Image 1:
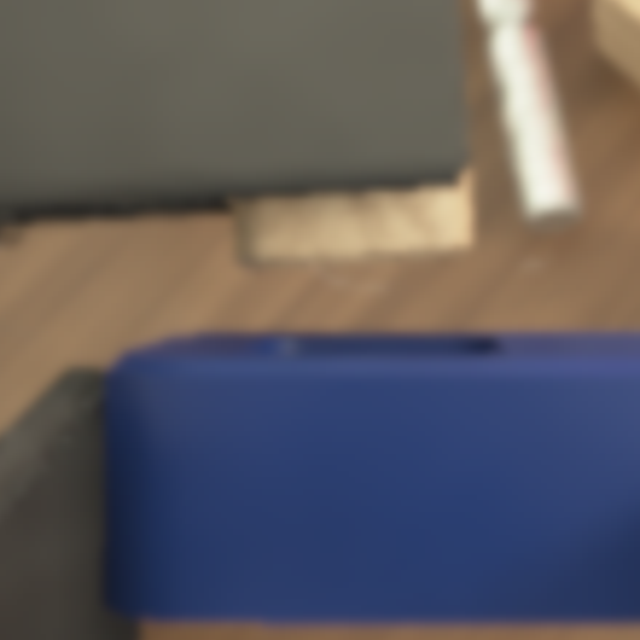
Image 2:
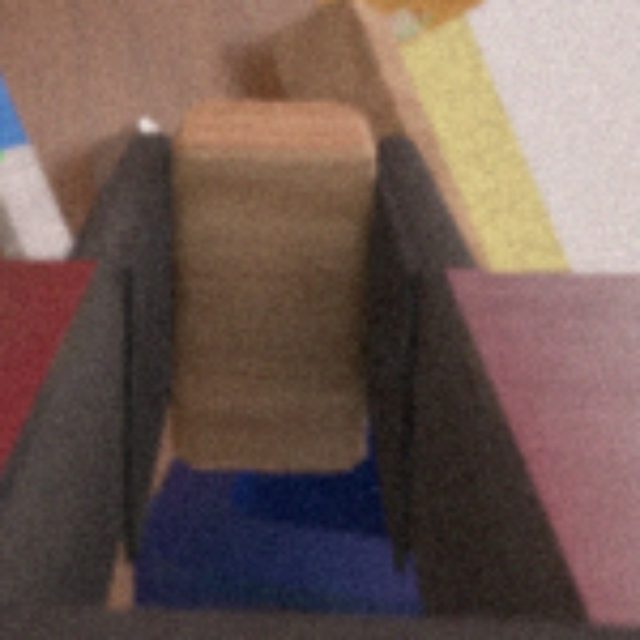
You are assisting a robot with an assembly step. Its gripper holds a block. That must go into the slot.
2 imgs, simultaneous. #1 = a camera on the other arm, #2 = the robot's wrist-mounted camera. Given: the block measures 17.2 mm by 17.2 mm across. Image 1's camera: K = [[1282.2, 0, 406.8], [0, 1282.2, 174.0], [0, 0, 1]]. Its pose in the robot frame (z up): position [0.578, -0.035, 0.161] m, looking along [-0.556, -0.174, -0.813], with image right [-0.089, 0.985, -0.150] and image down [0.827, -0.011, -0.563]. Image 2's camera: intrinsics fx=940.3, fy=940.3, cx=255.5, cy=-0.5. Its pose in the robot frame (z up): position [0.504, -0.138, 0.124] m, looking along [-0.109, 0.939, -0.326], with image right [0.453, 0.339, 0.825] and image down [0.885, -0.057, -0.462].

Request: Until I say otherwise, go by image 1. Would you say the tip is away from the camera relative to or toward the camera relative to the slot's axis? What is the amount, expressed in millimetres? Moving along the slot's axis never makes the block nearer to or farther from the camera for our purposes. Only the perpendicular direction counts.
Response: away, 6.4 mm
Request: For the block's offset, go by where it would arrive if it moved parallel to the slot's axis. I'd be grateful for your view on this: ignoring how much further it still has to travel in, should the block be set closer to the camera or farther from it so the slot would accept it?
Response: closer
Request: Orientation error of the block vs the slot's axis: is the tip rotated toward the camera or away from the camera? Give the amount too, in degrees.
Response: 0 degrees
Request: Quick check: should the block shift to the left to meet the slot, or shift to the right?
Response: It should shift to the right.
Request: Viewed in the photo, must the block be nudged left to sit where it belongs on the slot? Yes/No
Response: No
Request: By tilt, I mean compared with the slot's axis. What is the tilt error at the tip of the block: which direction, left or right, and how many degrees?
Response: Right, 4°
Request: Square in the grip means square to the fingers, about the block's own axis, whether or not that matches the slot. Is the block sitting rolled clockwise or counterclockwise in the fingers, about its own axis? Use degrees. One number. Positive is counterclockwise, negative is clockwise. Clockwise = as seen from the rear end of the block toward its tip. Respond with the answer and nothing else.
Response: 0
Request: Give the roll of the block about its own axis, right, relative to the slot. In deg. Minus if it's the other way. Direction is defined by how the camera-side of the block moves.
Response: 10
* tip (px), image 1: [348, 263]
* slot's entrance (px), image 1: [375, 344]
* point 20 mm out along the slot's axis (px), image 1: [376, 67]
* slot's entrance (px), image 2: [334, 472]
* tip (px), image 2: [268, 418]
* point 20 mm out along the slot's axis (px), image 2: [343, 269]
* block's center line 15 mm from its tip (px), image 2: [271, 267]
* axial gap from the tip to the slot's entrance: 5.8 mm
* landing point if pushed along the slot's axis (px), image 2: [266, 476]
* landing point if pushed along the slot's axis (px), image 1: [348, 338]
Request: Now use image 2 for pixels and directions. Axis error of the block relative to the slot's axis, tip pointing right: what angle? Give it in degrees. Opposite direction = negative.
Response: 1
